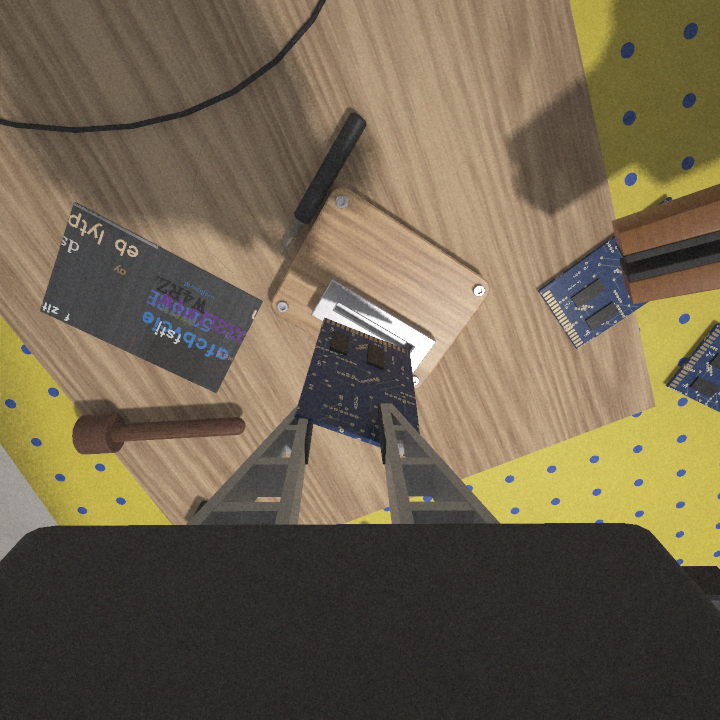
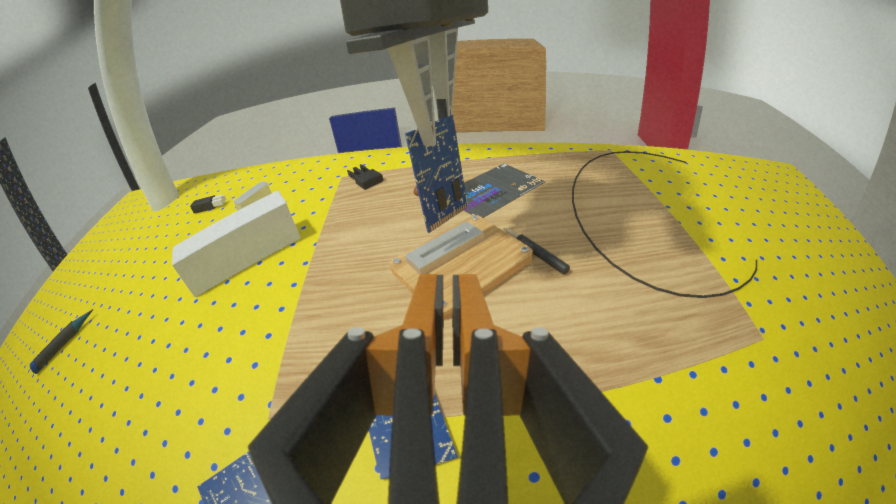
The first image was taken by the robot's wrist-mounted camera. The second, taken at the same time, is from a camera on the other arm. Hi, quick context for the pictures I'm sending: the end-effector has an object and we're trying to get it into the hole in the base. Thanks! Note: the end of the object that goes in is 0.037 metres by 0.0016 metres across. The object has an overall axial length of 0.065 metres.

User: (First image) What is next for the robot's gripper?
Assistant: Swing the object's rear end 5° to the right and 5° nearer to the camera, pivoting on its tip. Roll it 9° clockwise, as seen from its rear end. Move the object 4 mm to the right and 3 mm further from the camera. Then guide it straight in.

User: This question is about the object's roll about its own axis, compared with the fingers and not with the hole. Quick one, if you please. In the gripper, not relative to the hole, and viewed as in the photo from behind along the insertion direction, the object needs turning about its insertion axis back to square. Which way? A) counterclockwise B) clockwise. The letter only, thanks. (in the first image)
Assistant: A

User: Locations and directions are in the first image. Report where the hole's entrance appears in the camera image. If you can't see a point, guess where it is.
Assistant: x=374, y=328

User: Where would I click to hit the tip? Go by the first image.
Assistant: x=366, y=335

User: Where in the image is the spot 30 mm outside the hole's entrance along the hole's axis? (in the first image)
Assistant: x=379, y=354

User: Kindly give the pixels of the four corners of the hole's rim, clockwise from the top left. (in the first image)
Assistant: x=338, y=303, x=413, y=346, x=409, y=353, x=334, y=309

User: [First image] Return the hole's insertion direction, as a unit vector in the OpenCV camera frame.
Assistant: [-0.03, -0.39, 0.92]

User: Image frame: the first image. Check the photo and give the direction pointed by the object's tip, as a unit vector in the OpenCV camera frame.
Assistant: [0.04, -0.48, 0.88]

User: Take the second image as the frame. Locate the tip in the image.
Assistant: x=448, y=219

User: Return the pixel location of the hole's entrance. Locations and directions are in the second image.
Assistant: x=444, y=242

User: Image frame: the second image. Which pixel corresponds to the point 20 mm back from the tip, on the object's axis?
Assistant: x=443, y=192

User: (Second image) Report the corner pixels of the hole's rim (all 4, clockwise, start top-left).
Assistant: x=419, y=254, x=465, y=229, x=468, y=231, x=422, y=257

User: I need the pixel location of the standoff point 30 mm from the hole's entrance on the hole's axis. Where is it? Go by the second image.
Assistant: x=440, y=205

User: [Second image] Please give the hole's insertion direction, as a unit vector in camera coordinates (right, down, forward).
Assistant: [0.10, 0.75, 0.65]

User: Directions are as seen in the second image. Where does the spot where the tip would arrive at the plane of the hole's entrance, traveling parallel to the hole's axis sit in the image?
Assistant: x=450, y=239

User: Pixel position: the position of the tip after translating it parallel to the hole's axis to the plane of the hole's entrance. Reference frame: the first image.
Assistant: x=365, y=322

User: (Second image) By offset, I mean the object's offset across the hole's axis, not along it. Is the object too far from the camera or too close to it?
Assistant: Too far from the camera, by 3 mm.

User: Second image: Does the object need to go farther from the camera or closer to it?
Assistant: Closer to the camera, by 3 mm.
